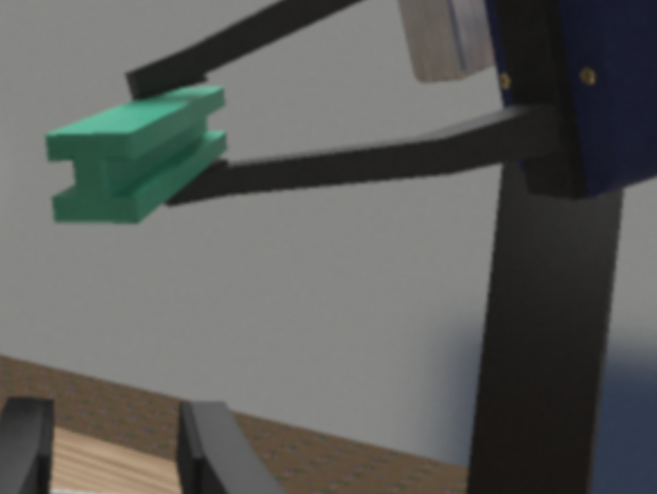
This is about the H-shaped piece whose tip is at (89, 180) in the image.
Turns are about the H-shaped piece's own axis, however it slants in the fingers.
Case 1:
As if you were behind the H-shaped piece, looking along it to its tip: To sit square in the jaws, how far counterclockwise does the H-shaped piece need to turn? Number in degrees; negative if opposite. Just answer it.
-11.5
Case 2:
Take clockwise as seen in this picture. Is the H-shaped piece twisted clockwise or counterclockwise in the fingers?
clockwise
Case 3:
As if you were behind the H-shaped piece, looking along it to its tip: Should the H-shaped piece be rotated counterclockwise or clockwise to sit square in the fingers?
clockwise
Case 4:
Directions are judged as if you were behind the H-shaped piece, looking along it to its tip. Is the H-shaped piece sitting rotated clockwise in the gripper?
no
